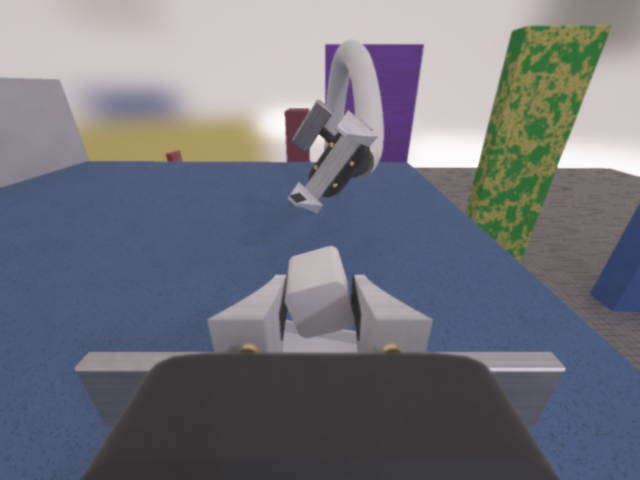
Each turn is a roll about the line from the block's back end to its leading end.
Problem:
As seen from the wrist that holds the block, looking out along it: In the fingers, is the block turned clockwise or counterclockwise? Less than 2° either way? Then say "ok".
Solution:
Counterclockwise
